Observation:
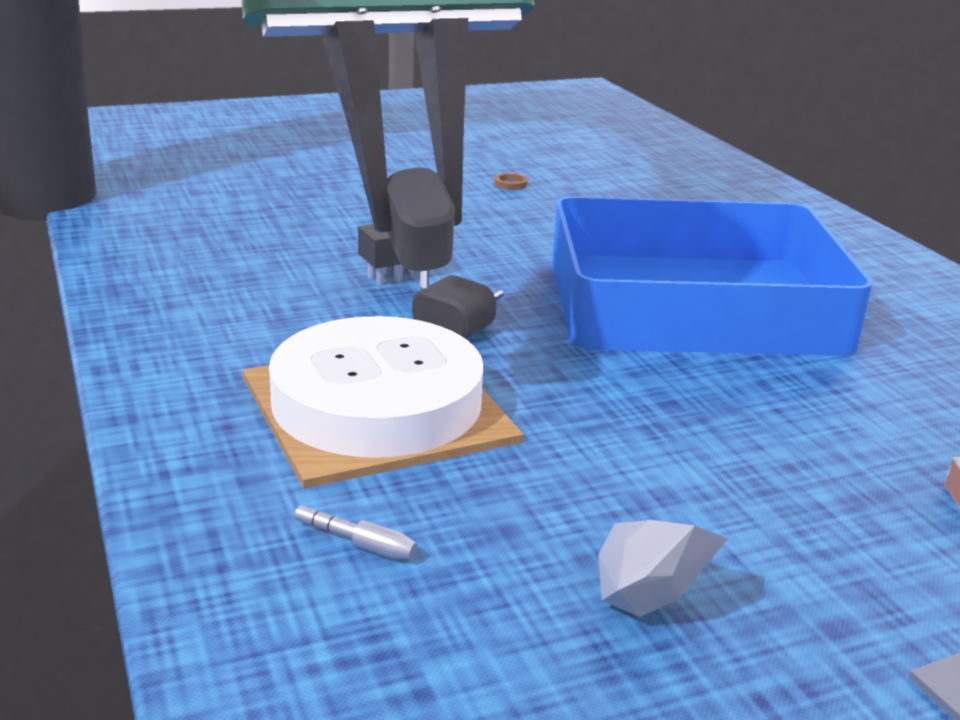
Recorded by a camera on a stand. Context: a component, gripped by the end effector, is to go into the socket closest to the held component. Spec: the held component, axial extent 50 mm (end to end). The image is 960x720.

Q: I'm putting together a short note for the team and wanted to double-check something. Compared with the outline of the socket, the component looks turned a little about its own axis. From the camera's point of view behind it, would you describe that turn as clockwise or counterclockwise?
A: Clockwise

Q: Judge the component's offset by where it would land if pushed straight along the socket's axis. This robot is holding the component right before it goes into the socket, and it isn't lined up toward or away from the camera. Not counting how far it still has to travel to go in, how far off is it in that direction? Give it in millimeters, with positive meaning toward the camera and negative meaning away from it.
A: -4.9 mm

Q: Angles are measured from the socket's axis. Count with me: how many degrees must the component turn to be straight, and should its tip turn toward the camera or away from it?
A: 22 degrees, toward the camera.

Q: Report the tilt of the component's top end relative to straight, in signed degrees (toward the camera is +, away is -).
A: +22°

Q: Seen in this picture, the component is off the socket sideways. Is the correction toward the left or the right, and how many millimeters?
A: Toward the left, 2.7 mm

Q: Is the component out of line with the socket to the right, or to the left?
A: right
